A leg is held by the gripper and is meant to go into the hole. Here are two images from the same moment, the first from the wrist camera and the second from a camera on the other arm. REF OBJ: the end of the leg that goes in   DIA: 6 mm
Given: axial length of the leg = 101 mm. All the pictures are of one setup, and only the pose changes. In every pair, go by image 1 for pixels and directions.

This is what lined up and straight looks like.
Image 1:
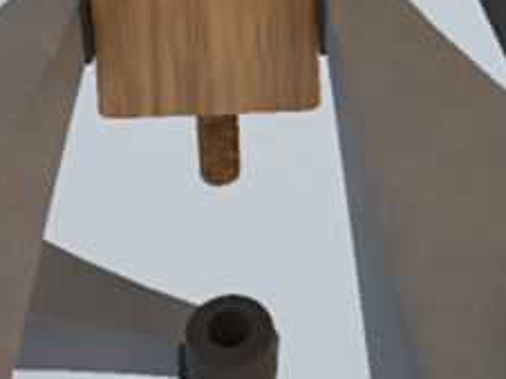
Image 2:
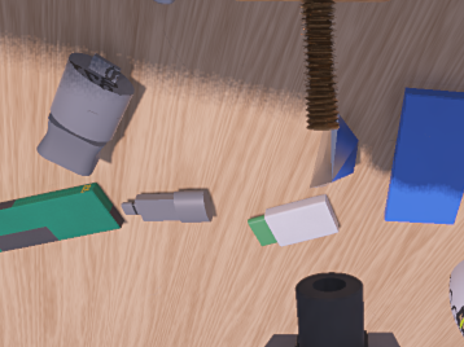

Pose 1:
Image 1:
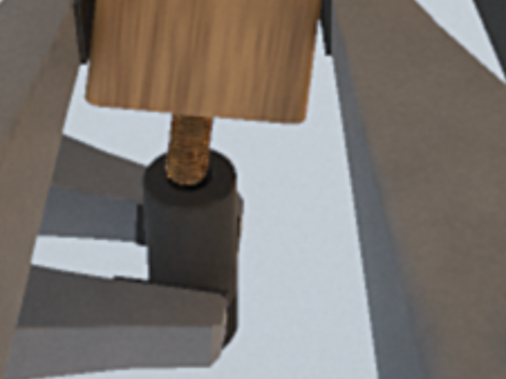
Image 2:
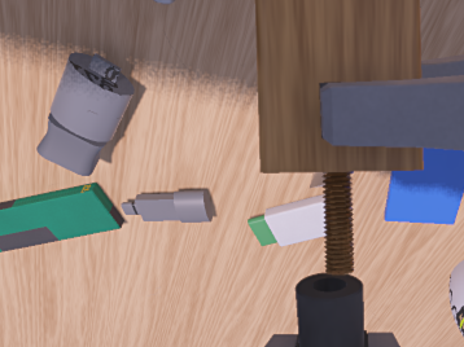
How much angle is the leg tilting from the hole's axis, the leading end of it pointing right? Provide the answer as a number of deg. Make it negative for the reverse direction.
-7
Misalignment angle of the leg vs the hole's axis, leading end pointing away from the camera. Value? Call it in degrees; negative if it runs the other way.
+2
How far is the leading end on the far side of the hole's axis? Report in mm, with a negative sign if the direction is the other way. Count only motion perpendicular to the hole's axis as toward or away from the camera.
-2
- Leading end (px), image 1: (186, 169)
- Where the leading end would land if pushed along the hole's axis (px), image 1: (186, 185)

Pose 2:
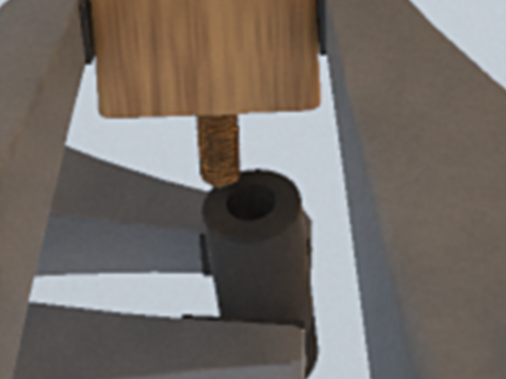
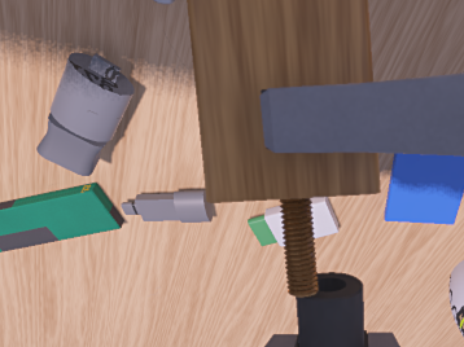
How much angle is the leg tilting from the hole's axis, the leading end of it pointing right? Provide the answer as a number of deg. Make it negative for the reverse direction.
-4
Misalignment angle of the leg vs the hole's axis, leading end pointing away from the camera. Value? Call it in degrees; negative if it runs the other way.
0
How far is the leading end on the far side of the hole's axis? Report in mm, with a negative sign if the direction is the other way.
+6
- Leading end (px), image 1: (220, 173)
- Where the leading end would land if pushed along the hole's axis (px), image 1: (221, 177)

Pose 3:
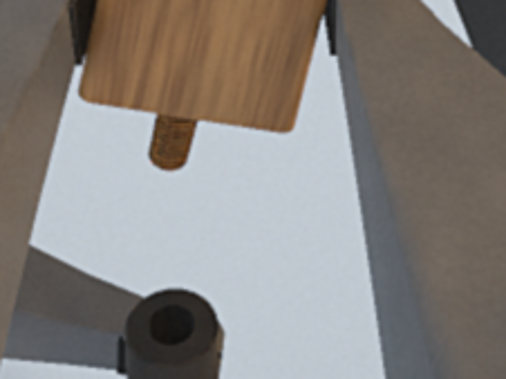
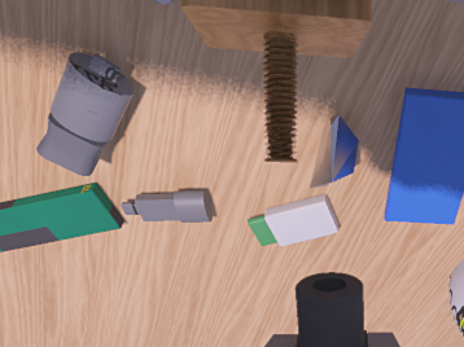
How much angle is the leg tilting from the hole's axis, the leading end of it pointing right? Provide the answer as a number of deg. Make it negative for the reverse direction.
-10
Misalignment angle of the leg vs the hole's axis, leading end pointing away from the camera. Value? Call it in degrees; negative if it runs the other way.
+5
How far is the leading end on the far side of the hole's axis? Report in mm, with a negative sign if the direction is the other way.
+8
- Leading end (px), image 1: (167, 156)
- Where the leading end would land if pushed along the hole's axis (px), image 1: (169, 282)
